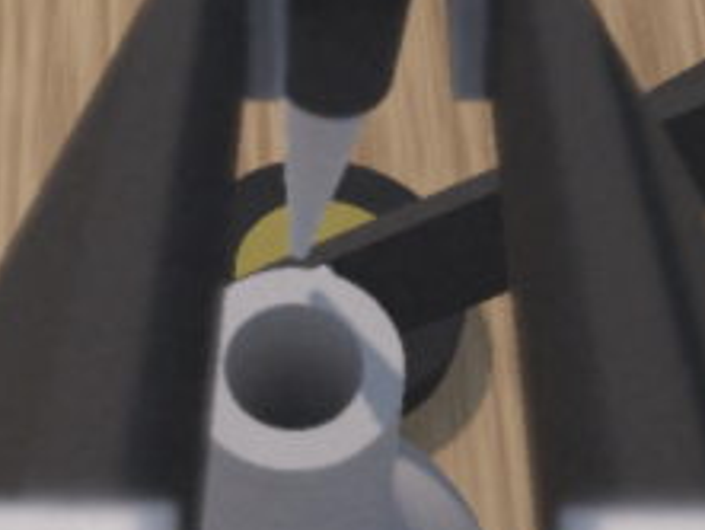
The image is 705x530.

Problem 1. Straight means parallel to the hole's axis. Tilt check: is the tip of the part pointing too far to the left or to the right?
left
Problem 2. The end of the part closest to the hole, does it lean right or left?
It leans left.
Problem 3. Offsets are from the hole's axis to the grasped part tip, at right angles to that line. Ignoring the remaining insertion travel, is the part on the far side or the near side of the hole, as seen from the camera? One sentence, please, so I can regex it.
It is on the far side.
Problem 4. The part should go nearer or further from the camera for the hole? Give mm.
Nearer, 9 mm.
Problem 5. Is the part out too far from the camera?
Yes
